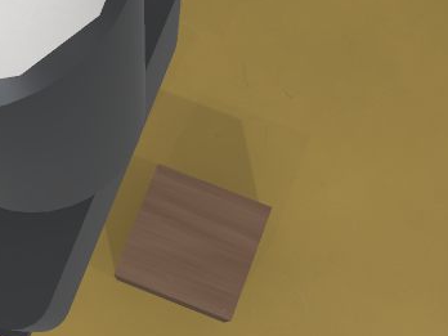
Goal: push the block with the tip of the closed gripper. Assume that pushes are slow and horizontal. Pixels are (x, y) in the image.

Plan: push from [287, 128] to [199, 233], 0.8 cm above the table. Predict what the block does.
It slides along with almost no turn.
